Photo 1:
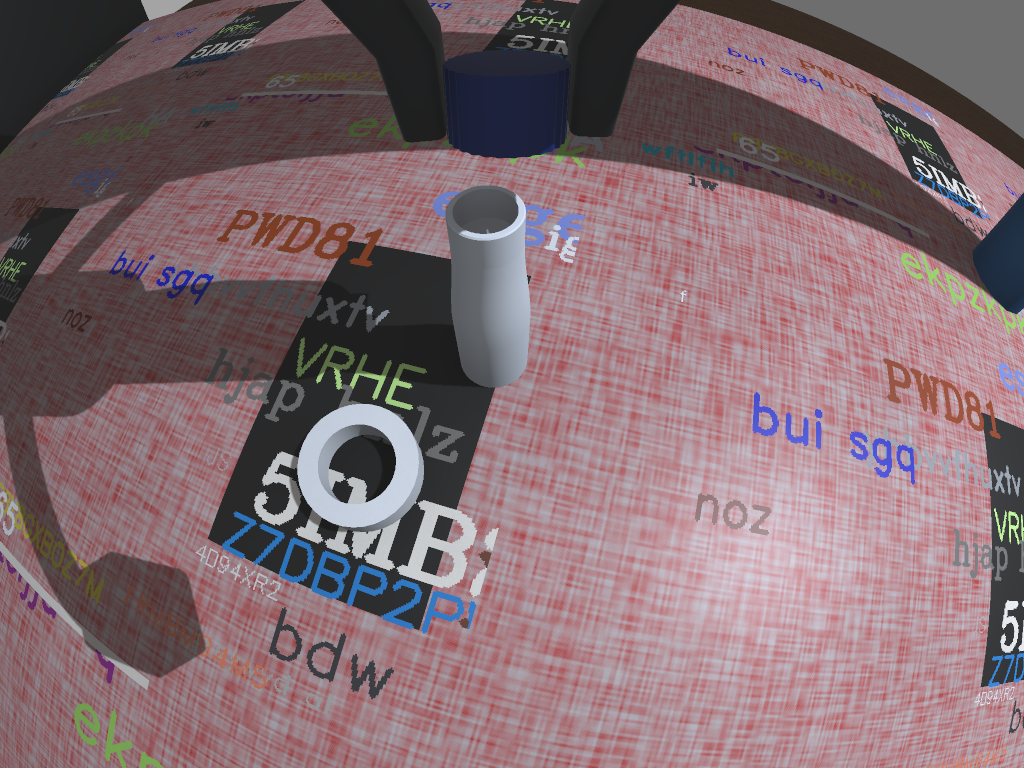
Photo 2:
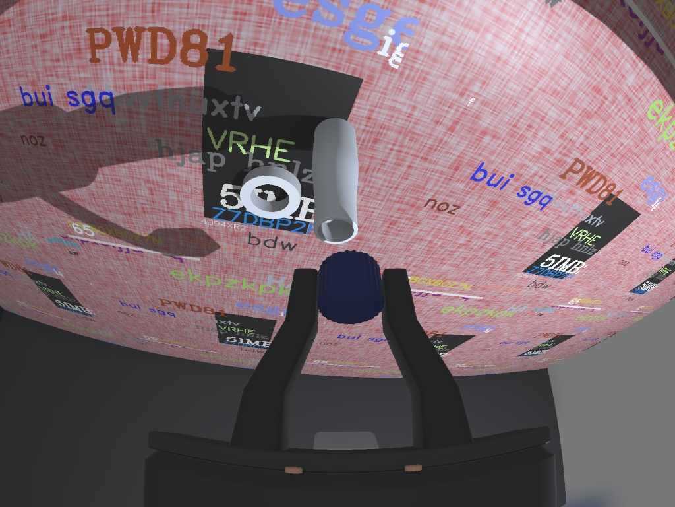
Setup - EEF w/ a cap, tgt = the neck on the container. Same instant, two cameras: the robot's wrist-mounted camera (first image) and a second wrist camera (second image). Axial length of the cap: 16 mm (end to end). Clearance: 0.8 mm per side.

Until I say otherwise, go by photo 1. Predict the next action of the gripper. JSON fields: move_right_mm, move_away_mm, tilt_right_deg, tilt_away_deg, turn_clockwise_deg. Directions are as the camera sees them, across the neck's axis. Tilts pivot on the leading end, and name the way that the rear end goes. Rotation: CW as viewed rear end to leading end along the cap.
{"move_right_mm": -5.2, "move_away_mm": -0.5, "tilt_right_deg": 0, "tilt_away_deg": -13, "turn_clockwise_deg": 0}
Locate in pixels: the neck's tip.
(485,210)
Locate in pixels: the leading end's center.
(506,135)
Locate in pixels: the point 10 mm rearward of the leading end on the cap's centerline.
(506,90)
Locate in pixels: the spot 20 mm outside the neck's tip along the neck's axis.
(482,144)
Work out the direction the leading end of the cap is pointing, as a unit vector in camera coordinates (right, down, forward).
[-0.01, 0.63, 0.77]
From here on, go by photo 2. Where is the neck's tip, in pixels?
(335,231)
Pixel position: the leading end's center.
(349,273)
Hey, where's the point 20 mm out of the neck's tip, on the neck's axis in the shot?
(336,270)
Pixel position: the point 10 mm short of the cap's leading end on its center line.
(350,292)
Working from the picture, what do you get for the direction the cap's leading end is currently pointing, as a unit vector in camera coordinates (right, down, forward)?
[-0.02, -0.66, 0.75]
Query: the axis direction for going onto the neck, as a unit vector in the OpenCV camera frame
[-0.02, -0.82, 0.58]
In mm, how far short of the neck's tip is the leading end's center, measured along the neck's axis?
22 mm
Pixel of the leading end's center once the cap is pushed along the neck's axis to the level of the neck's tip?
(347,230)
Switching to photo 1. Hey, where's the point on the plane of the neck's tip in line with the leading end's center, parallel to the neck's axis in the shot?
(507,208)
